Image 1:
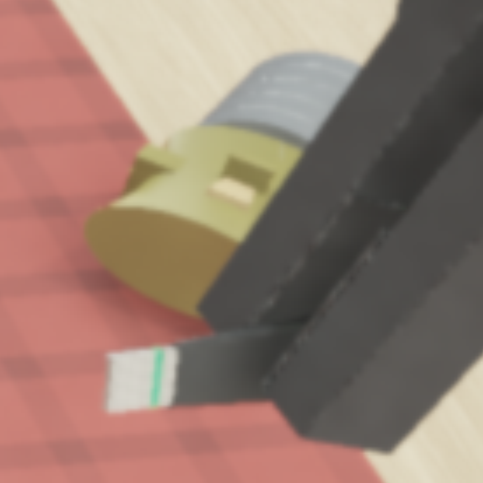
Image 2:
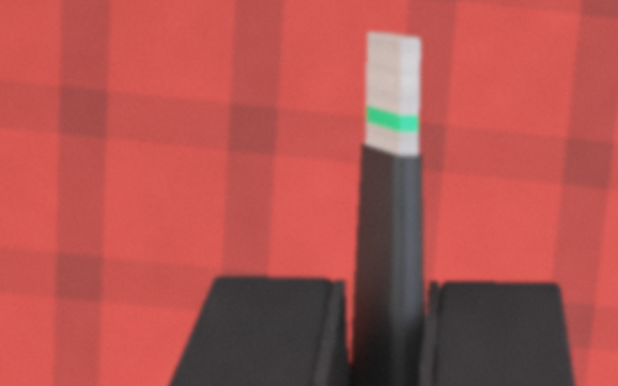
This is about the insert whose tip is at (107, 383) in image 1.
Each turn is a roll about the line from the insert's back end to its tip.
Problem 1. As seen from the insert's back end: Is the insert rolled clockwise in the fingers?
Yes

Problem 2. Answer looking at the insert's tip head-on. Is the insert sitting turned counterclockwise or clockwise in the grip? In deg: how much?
Counterclockwise, 26°

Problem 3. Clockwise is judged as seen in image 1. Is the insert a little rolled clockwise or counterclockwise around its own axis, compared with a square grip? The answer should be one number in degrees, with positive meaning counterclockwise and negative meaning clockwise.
26

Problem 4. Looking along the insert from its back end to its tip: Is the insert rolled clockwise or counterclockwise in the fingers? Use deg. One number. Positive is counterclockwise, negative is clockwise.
-26
